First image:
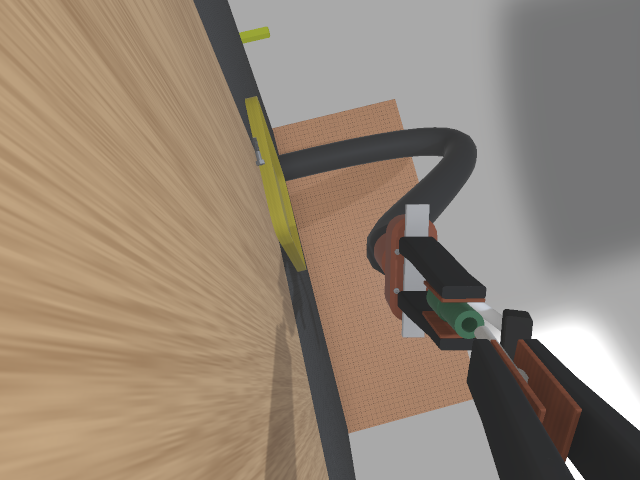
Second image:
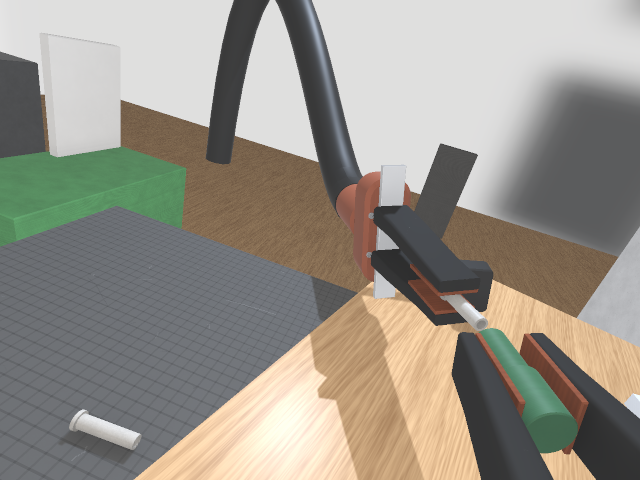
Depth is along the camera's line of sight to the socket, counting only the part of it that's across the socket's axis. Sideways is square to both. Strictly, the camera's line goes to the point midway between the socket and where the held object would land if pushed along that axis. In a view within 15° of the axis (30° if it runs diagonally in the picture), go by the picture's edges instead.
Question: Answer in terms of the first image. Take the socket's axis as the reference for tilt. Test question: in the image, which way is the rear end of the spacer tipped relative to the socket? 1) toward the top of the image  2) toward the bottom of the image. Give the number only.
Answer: 2
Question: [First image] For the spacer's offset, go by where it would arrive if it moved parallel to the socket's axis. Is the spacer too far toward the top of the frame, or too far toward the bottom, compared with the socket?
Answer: Too far toward the top
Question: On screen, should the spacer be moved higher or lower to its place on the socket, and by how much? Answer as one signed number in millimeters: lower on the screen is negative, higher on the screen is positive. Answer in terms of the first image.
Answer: -1.6 mm
